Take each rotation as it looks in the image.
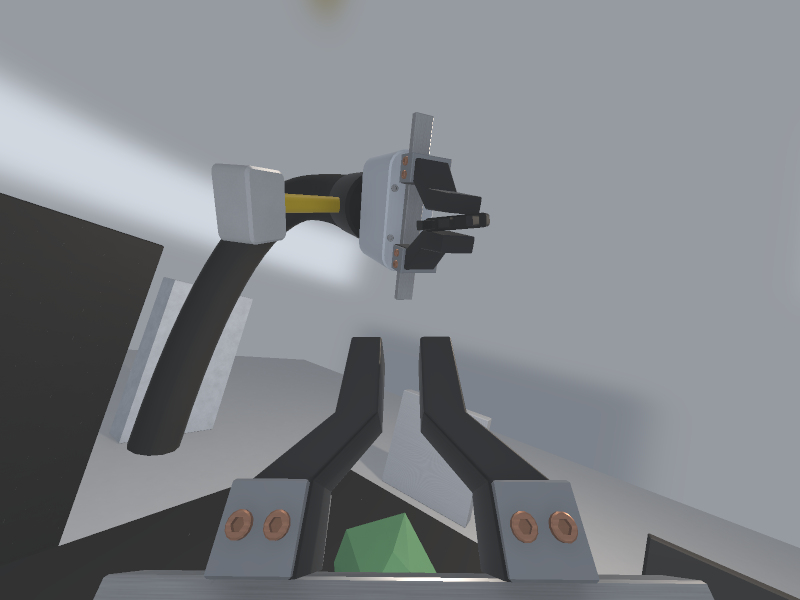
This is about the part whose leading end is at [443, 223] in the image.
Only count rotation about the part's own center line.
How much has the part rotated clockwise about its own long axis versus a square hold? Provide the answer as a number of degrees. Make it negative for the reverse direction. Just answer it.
-11.9
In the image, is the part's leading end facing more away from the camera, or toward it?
Toward
